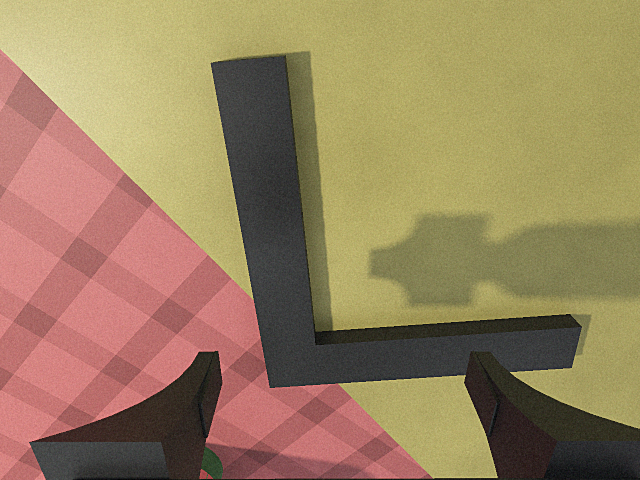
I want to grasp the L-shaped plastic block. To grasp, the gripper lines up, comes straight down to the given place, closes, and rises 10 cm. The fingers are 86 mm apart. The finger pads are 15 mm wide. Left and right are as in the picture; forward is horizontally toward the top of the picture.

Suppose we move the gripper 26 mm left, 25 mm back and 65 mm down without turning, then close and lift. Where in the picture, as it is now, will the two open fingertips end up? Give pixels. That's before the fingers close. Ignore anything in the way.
[201, 312] and [367, 313]

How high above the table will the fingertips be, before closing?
7 mm

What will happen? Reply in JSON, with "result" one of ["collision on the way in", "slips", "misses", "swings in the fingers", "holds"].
{"result": "holds"}

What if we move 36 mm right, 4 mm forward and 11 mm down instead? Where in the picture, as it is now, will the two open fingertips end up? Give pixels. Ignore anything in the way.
[323, 335] and [555, 335]

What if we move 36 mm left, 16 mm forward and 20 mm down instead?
[130, 296] and [360, 297]

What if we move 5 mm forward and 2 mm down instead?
[219, 351] and [466, 351]

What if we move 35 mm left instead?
[121, 367] and [368, 367]
